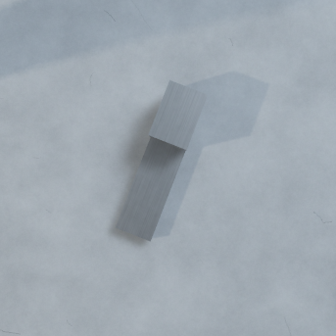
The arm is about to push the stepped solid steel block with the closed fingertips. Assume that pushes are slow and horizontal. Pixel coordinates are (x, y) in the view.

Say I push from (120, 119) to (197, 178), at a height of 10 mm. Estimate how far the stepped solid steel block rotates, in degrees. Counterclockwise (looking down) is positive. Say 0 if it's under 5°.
32
